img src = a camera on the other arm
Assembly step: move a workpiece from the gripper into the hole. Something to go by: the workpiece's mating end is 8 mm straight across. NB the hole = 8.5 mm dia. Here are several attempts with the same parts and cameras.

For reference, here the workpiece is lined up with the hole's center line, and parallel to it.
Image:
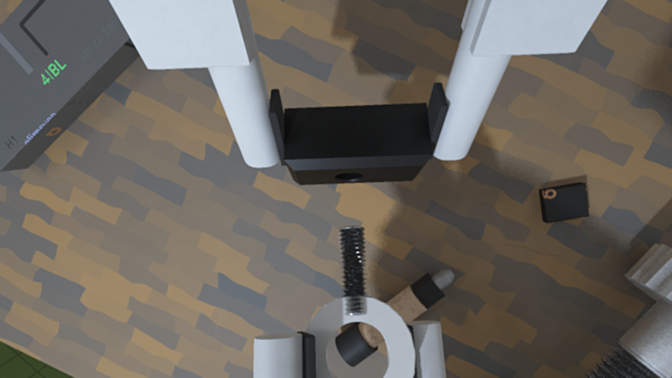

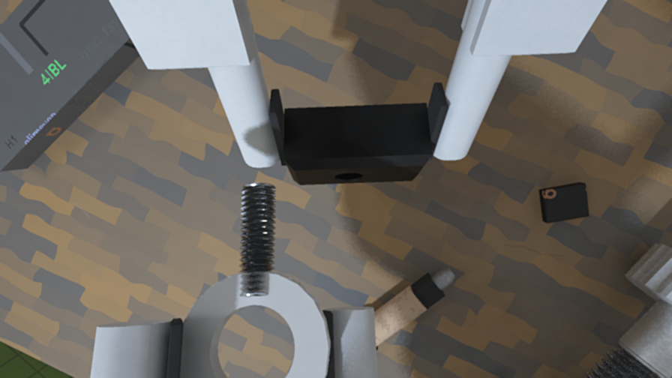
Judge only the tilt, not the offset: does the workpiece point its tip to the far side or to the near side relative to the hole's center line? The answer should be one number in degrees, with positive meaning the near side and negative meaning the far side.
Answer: -1.2
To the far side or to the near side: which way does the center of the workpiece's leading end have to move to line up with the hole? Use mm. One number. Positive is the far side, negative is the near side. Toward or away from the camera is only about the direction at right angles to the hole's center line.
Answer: 24.0
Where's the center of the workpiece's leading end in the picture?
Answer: (259, 187)

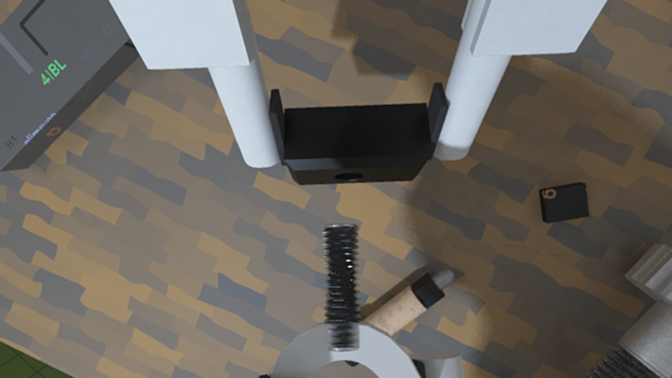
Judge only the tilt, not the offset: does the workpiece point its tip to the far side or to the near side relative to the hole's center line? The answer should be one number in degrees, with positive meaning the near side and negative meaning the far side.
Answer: 0.8
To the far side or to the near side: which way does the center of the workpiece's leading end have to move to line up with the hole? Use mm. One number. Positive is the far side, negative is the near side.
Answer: 29.4
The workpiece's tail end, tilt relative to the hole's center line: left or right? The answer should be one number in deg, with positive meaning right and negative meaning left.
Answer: -1.0
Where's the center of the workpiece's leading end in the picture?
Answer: (340, 226)

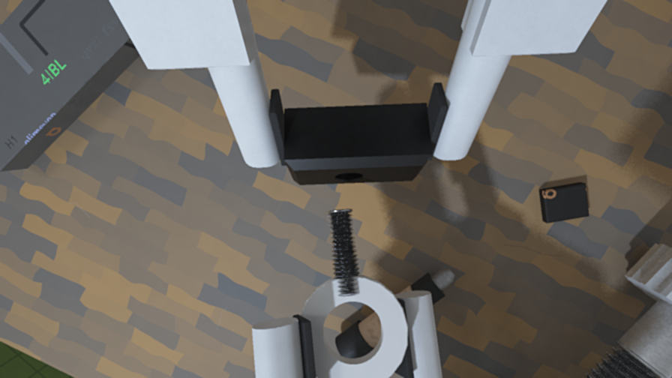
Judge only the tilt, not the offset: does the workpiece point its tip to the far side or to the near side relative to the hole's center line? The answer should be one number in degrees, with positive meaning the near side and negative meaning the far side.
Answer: 8.1
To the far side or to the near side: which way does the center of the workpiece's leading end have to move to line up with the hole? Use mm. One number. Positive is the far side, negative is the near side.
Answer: 1.7
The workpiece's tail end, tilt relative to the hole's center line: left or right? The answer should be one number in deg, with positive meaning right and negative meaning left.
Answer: 3.9
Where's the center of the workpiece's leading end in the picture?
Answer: (339, 210)

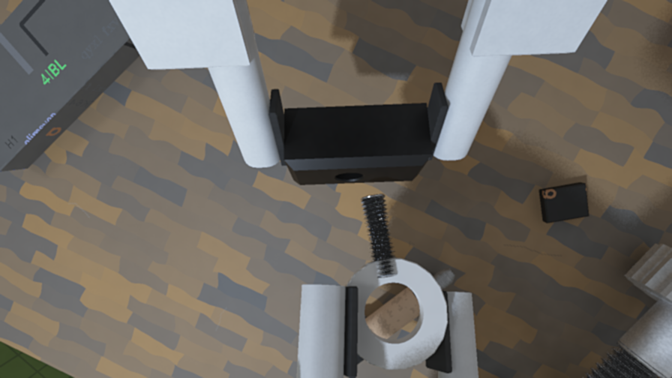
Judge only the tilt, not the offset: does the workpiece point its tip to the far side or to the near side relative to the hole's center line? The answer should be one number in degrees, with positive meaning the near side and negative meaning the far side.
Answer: 6.3
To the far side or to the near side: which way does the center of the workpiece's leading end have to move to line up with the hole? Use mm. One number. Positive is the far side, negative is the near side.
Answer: -2.0
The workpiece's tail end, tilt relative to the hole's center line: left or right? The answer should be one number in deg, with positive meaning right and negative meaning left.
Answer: 6.5
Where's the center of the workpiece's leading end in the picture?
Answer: (372, 196)

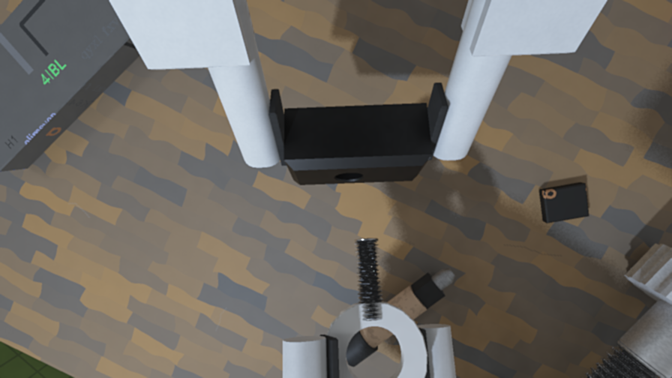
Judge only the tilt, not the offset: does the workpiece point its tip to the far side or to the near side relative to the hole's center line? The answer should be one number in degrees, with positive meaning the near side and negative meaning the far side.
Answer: 2.8
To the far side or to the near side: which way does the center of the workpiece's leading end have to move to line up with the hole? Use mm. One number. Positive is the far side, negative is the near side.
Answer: -9.2
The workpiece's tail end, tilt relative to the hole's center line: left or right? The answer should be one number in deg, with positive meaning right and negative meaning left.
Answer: 0.7
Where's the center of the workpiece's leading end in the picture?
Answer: (366, 239)

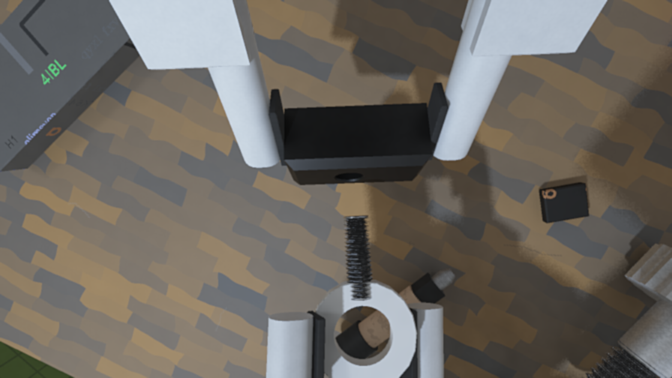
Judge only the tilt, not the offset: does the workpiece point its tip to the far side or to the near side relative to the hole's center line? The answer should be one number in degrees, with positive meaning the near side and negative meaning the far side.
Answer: 11.0
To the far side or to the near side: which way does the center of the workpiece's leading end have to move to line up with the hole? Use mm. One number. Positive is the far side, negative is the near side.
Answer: -0.4
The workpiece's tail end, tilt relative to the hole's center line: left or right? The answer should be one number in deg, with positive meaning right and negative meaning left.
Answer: 0.7
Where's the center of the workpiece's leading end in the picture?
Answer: (355, 215)

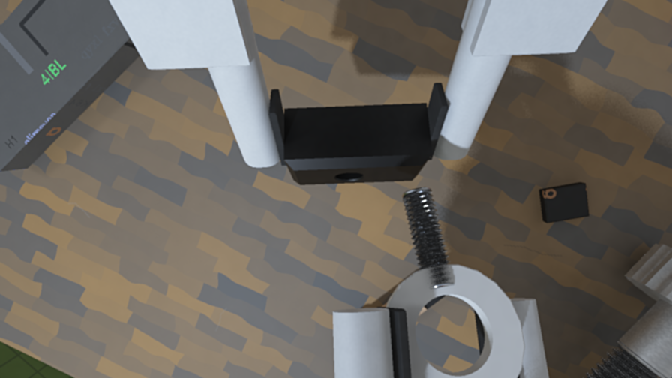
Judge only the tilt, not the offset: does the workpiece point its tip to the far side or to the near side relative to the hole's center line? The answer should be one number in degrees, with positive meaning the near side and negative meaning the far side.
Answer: -2.8
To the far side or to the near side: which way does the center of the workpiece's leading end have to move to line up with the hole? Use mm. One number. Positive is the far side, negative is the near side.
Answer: 13.3
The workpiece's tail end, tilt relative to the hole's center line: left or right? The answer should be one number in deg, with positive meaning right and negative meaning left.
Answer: 7.7
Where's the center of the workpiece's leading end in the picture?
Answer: (416, 192)
